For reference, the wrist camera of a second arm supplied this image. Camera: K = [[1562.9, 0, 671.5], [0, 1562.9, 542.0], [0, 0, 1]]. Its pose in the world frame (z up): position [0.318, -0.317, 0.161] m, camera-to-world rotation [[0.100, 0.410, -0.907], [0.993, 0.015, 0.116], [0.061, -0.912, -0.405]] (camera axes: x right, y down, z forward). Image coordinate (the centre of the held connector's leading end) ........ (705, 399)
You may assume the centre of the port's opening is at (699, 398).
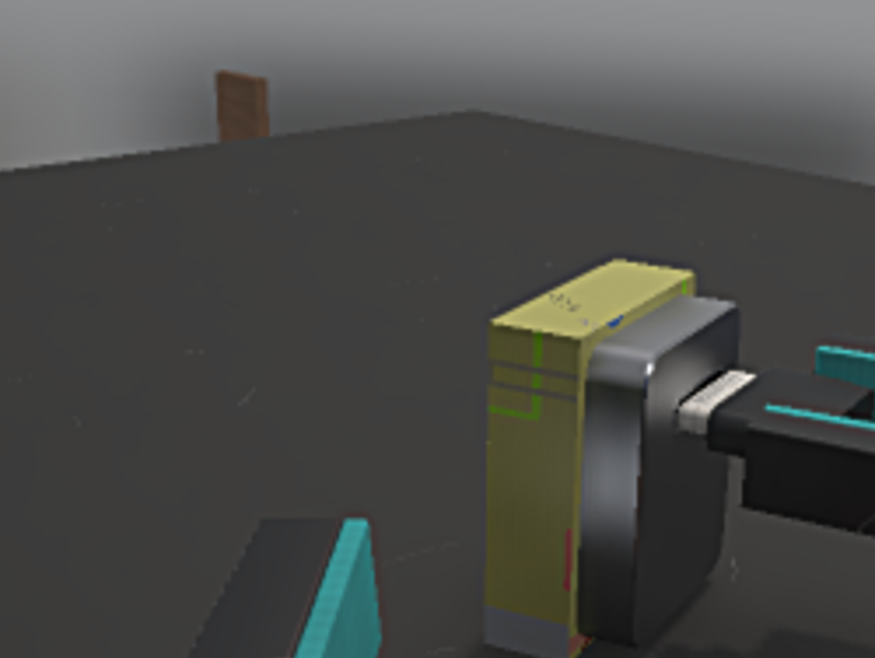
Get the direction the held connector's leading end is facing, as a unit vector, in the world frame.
[-0.54, -0.84, -0.01]

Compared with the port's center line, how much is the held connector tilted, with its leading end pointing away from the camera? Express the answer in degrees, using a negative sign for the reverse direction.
5.0

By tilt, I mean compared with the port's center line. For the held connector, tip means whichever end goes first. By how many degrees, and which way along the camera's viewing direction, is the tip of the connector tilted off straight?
5.0° away from the camera

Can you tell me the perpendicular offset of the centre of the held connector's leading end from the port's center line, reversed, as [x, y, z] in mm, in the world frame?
[0.0, 0.0, -0.1]

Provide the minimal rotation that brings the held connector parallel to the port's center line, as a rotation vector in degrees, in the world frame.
[0, 0, 5]
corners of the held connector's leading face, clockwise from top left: (676, 406), (734, 367), (732, 391), (675, 432)
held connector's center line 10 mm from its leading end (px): (754, 409)
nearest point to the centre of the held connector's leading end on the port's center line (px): (705, 399)
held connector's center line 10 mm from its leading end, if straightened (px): (756, 408)
